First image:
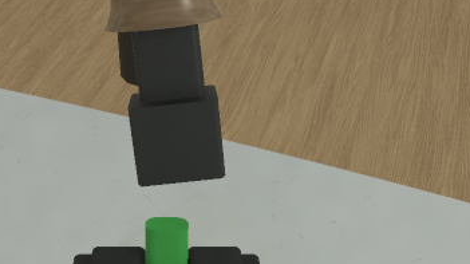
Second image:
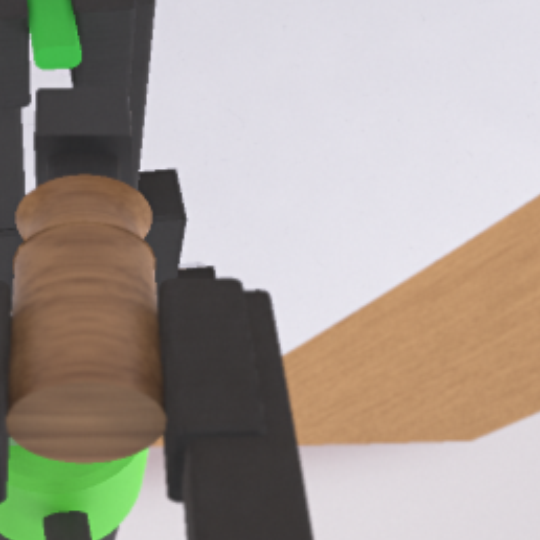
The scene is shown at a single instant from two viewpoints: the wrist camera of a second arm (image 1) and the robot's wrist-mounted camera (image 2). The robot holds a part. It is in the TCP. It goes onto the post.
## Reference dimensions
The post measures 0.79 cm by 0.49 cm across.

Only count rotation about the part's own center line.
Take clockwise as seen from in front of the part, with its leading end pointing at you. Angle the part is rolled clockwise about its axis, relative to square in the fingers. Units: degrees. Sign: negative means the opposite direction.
0
